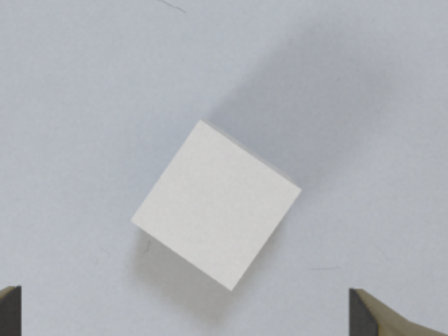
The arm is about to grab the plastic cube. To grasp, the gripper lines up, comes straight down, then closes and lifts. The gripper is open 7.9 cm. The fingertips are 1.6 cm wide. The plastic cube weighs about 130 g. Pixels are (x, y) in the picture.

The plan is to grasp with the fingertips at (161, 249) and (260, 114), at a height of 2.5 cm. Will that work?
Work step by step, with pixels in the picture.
Way in: clear.
The fingers overlap it by 2.8 cm from their tips.
Width at the pads: 5.3 cm
Once gripped, the pads press on it head-on.
Weight: about 130 g
Center of mass: (217, 197), 0.7 cm horizontally from the middle of where it's gripped
The pads can hold that.
Answer: Yes.
